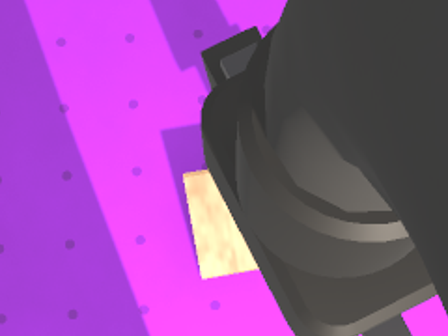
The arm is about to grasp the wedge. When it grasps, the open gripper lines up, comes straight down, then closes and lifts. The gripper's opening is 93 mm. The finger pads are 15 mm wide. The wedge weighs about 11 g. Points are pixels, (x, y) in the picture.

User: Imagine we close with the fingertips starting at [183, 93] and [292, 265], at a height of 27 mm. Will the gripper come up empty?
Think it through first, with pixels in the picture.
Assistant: Way in: clear.
Between the pads: nothing. They close 3 mm short of it.
Answer: Yes
